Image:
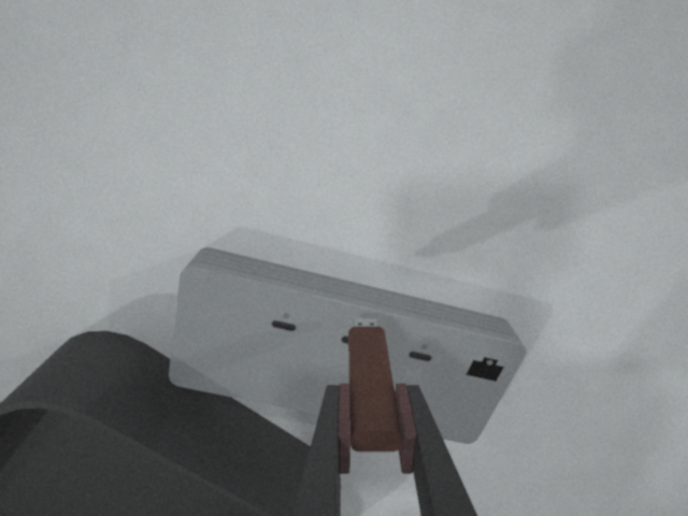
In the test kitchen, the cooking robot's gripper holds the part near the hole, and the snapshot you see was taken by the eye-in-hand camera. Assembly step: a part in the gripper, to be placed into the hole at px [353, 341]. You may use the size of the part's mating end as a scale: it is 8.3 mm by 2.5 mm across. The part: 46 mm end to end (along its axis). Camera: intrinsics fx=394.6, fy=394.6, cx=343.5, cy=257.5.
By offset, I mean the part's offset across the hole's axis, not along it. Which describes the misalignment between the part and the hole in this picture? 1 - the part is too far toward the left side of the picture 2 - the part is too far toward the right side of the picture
2

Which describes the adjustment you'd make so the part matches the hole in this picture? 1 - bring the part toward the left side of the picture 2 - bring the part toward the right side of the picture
1

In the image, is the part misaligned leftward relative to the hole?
No

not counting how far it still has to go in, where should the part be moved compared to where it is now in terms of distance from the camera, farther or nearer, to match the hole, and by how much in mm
farther, 14.1 mm

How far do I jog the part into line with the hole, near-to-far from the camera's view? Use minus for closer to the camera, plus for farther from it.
+14.1 mm

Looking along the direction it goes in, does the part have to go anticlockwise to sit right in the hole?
No

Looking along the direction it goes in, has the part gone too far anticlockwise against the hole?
Yes
